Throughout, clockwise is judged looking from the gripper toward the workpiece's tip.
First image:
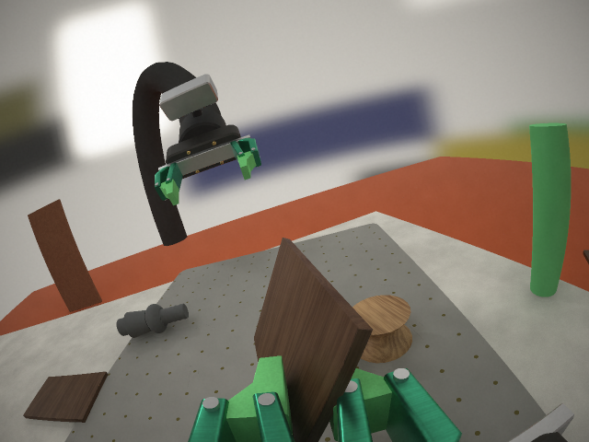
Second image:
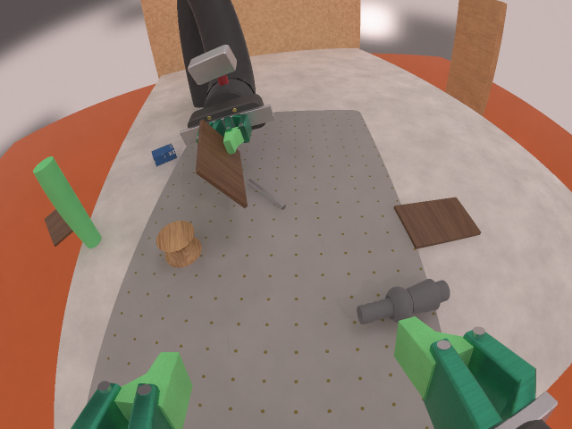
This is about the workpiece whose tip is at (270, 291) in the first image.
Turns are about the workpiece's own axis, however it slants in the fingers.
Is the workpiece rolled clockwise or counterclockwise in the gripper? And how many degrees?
clockwise, 22.8°
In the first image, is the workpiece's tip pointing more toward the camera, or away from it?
away
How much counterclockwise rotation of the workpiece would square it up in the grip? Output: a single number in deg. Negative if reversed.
+22.8
